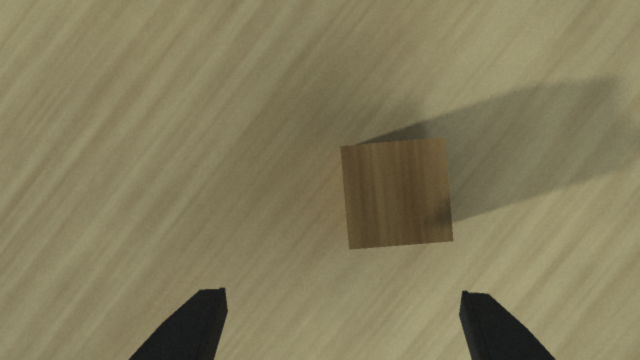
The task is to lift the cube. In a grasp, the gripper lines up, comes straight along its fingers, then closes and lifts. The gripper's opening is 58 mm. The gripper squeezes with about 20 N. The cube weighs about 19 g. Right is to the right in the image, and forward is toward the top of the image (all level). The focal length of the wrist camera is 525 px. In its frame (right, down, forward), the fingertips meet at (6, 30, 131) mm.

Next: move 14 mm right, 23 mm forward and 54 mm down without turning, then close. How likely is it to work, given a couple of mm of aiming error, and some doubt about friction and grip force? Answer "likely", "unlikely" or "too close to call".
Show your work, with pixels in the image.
Open fingertips: (299, 196) and (466, 197)
Their height above the table: 6 mm
Way in: clear.
The fingers overlap it by 29 mm from their tips.
Width at the pads: 31 mm
Once gripped, the pads press on it head-on.
Weight: about 19 g
Center of mass: (391, 191)
The pads can hold that.
Answer: likely
